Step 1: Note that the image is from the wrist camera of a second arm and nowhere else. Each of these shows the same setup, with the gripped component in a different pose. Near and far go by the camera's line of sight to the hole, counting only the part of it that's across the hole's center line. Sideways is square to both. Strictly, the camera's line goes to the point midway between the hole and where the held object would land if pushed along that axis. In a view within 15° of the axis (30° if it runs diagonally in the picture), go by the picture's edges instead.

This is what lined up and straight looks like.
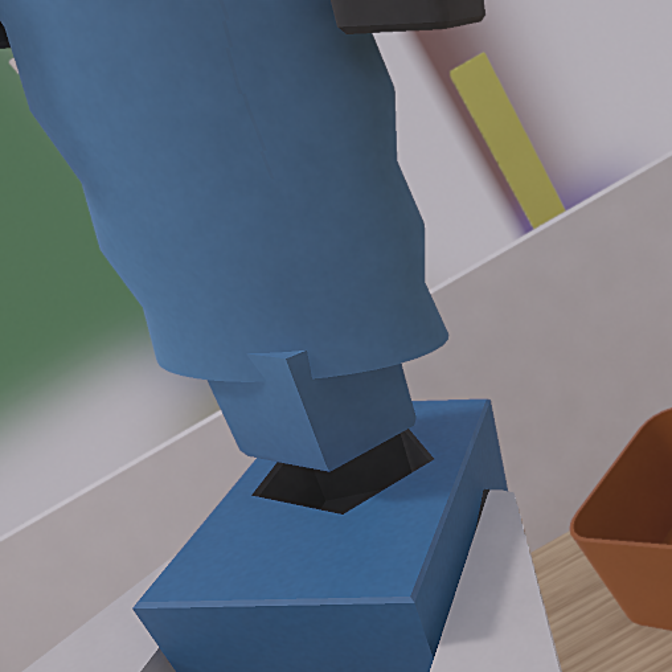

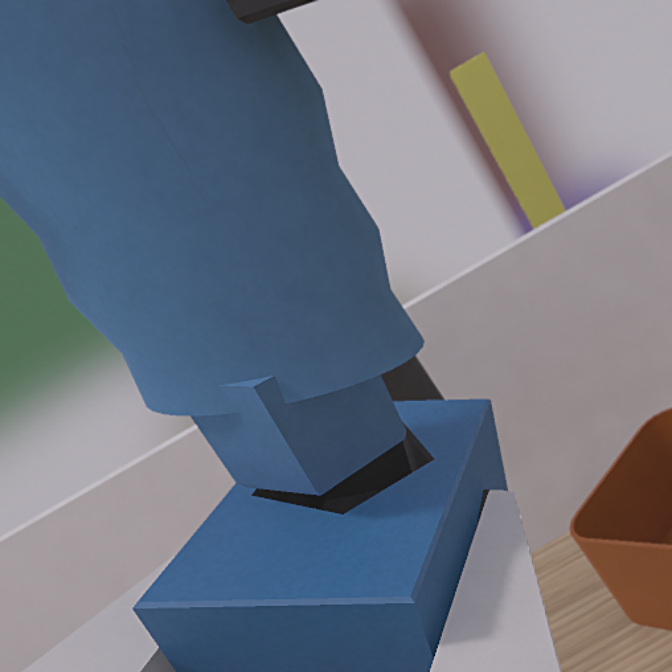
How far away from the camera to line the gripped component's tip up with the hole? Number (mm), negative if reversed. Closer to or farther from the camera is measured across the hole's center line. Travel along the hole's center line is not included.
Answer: 2

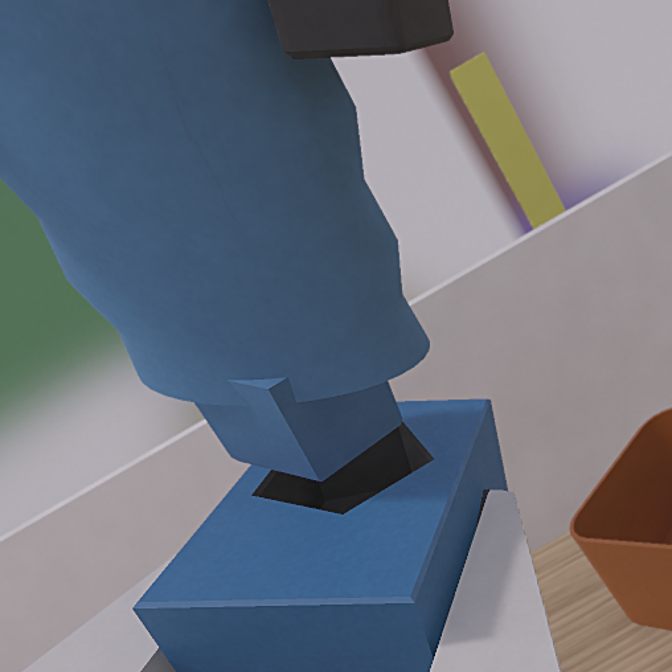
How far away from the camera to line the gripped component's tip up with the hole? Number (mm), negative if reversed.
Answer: -2

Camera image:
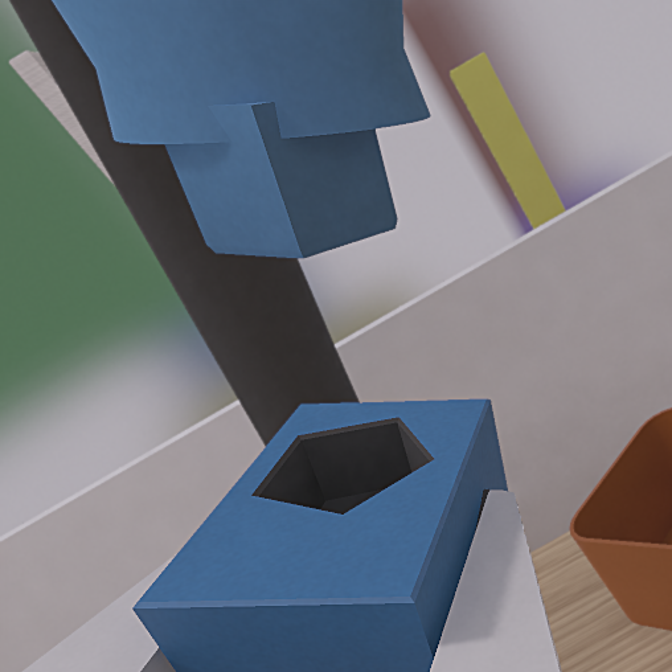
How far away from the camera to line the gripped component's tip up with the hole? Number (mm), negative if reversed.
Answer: -7
